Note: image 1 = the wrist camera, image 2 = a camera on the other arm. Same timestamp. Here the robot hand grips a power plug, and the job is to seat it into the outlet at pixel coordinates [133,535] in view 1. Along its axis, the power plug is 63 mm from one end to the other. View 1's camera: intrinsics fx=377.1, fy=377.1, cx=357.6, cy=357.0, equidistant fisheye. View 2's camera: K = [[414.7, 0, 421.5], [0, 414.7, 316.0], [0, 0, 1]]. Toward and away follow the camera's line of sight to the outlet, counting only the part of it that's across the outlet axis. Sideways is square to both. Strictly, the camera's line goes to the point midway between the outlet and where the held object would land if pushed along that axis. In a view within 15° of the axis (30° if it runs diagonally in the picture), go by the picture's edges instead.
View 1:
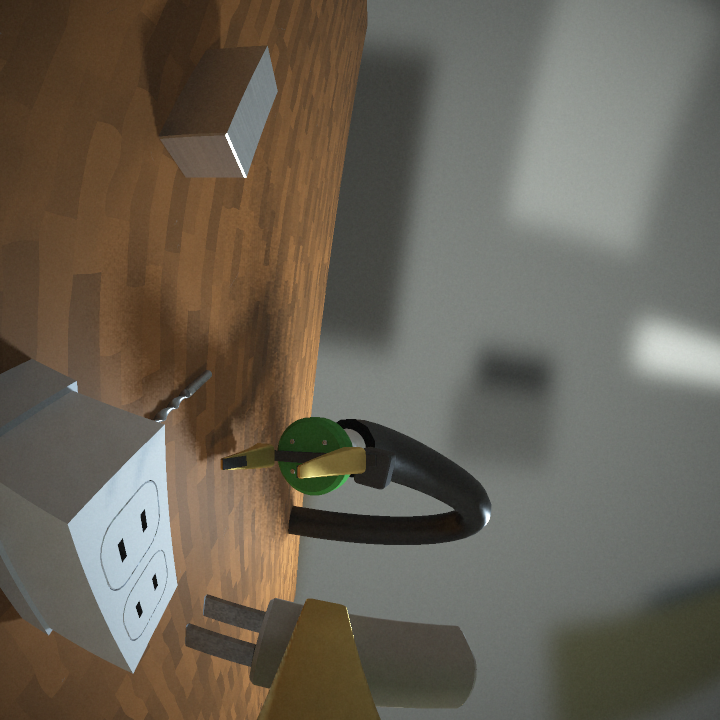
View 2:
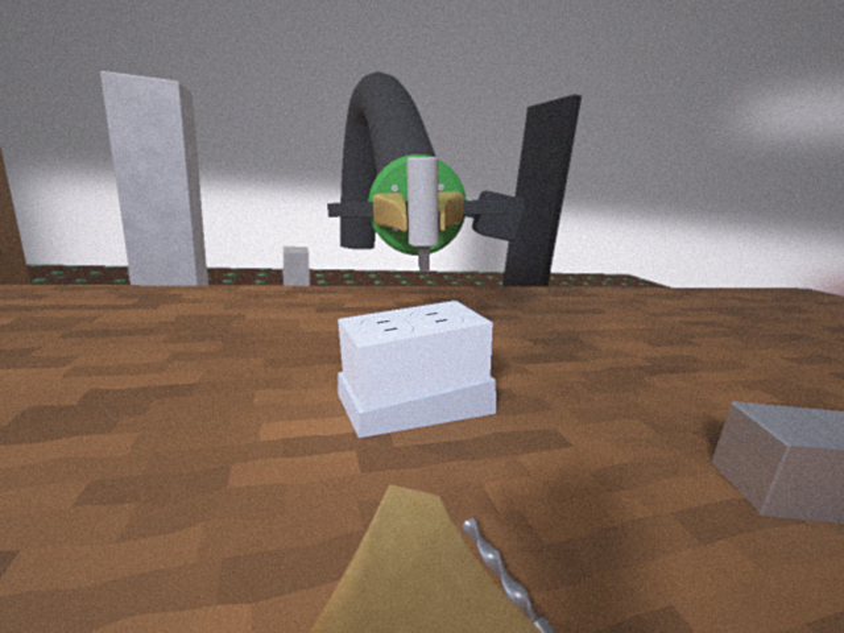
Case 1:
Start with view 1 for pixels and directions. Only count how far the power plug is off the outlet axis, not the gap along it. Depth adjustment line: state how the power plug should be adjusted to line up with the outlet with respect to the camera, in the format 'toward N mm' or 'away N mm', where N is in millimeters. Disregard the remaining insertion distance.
away 8.6 mm
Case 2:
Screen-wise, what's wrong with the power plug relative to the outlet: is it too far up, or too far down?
It's too far down on the screen.
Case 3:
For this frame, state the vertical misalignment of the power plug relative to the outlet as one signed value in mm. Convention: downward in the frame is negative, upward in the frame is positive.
-14.7 mm
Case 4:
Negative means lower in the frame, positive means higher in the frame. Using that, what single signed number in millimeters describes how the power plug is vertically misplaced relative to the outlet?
-14.7 mm
